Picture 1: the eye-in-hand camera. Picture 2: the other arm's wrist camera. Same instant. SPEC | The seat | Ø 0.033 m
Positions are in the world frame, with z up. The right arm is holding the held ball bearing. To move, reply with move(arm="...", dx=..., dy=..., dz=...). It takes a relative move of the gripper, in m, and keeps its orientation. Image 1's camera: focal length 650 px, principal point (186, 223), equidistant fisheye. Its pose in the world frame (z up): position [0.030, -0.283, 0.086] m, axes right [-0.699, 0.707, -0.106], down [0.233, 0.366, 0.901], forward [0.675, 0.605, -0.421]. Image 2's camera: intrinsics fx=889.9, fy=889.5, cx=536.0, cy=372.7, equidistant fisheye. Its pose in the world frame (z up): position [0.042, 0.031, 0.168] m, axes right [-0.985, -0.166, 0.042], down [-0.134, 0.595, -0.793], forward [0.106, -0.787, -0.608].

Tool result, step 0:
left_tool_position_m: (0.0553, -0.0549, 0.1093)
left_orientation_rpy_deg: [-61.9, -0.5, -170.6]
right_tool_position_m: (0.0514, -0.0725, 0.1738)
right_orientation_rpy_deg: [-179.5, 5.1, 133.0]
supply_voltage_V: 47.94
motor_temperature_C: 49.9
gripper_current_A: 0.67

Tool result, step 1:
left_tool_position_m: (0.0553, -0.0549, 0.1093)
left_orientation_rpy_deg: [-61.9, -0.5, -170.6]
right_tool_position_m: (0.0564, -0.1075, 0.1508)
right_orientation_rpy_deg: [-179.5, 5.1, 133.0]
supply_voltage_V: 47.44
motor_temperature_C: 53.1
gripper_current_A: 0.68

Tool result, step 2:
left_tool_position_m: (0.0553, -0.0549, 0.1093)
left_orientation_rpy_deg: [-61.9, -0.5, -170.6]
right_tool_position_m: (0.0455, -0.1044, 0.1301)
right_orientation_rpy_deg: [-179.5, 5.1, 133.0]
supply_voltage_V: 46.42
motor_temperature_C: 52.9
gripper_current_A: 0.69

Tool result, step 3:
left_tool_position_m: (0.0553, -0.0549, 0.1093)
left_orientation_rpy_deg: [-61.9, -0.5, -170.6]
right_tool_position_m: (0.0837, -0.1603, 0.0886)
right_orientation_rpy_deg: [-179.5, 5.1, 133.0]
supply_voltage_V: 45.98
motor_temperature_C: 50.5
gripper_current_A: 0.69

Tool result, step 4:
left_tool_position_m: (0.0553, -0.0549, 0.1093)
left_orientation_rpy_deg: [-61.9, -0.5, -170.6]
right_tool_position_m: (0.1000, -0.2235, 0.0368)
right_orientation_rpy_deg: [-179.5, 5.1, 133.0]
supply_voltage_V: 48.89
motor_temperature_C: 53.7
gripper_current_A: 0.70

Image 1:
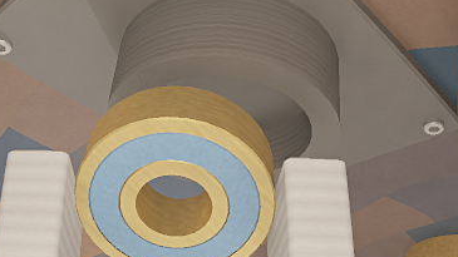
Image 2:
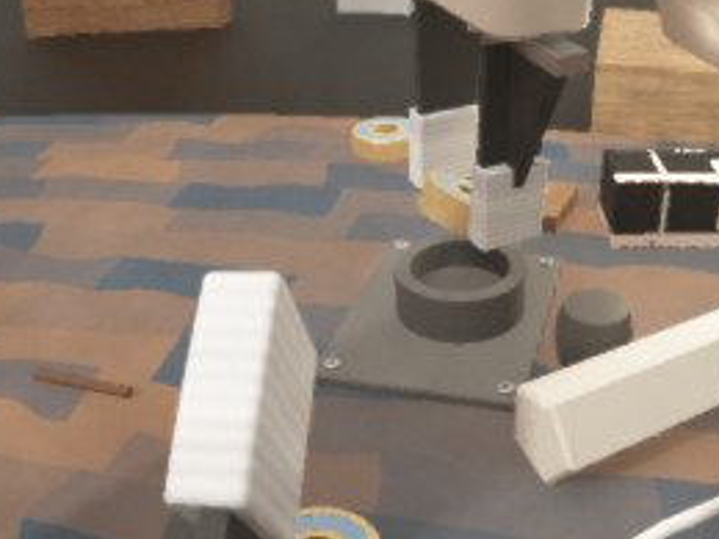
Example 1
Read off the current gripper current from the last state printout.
0.70 A
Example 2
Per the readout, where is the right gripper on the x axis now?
0.1000
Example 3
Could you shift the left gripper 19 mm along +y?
move(arm="left", dx=0.0000, dy=0.0190, dz=0.0000)
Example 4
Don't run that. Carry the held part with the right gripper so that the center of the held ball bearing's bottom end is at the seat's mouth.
move(arm="right", dx=-0.0013, dy=0.0082, dz=-0.0118)
